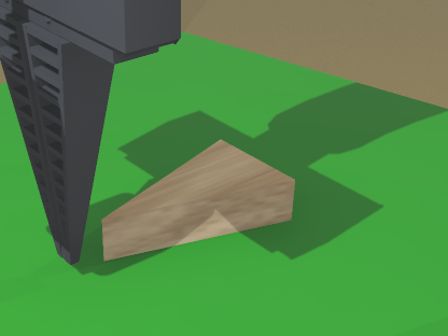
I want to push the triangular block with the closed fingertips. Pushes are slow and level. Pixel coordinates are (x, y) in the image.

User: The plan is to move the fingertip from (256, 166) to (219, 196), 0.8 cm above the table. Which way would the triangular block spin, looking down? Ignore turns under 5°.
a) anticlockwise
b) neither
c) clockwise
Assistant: b
